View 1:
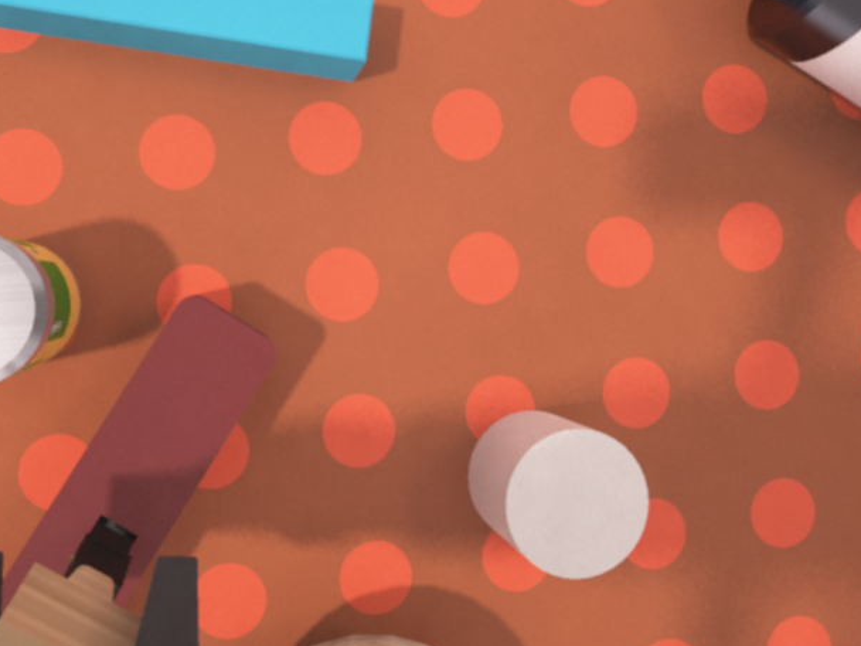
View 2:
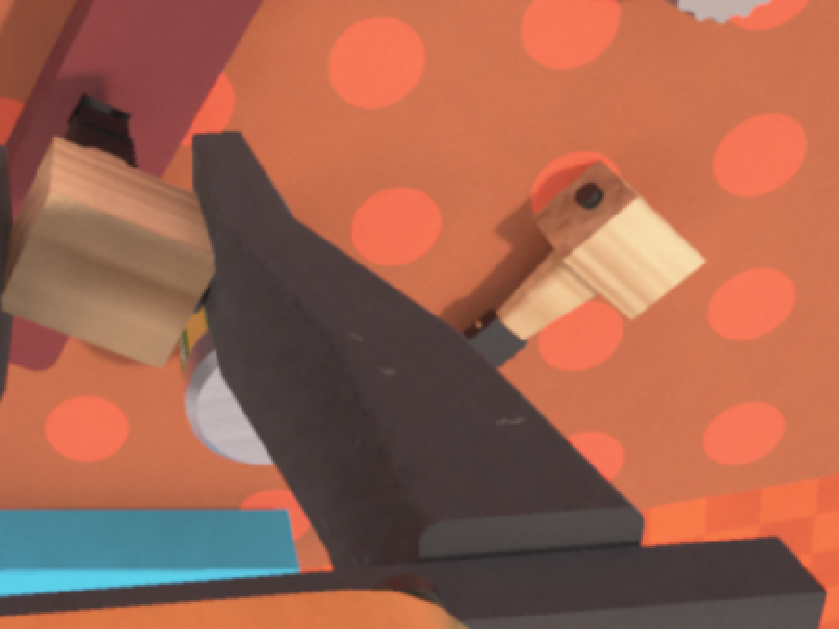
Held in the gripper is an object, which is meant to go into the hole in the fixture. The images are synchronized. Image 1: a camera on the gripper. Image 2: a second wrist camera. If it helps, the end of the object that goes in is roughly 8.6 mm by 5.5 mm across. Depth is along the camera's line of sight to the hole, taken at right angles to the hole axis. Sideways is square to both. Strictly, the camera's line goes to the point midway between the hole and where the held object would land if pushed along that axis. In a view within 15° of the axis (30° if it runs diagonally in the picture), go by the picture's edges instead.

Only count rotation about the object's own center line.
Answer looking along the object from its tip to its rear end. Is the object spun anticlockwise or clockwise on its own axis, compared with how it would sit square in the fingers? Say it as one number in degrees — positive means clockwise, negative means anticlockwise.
-27
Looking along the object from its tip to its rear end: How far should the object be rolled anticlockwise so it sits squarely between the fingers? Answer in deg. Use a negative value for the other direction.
-27
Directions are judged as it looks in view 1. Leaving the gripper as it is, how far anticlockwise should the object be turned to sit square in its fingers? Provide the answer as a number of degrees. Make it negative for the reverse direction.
27
